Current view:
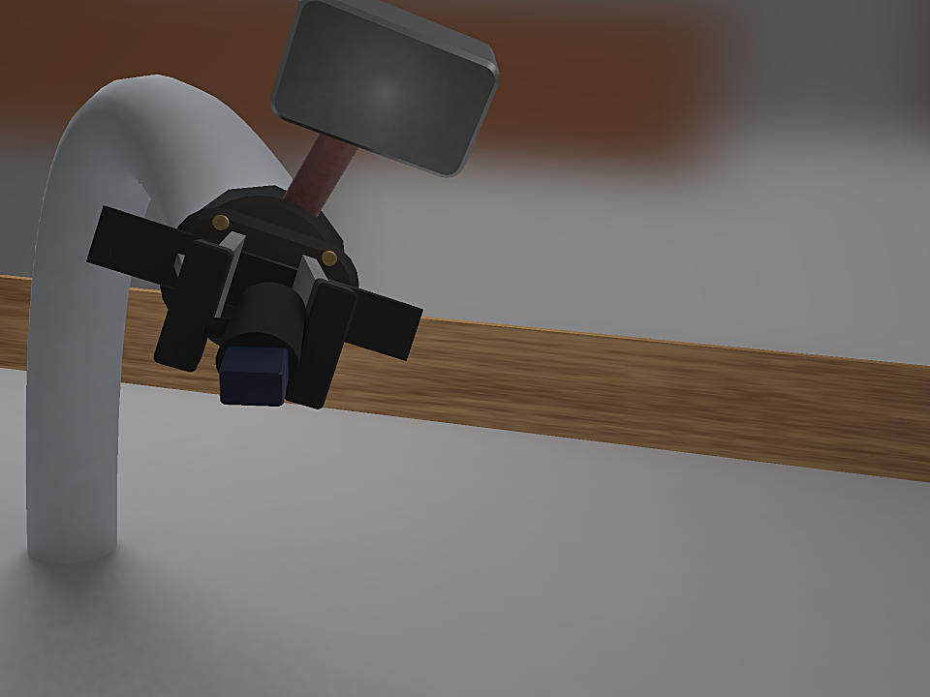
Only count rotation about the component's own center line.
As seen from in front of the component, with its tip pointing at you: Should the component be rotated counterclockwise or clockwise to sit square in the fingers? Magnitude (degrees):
clockwise, 16.9°
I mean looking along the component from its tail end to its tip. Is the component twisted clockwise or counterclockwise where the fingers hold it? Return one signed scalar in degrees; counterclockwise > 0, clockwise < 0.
-16.9
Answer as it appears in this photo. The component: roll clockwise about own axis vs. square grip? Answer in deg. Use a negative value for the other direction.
-16.9
